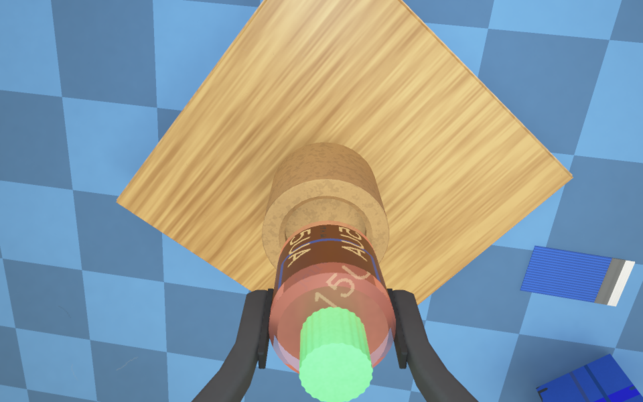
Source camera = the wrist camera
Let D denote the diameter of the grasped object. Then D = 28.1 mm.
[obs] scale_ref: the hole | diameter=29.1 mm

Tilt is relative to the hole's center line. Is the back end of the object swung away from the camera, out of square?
No
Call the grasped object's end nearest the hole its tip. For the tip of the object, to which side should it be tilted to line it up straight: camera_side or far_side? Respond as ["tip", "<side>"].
["tip", "camera_side"]
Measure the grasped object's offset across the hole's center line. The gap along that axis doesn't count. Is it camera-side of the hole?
Yes.
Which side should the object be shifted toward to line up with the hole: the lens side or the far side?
the far side
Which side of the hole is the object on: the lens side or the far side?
the lens side
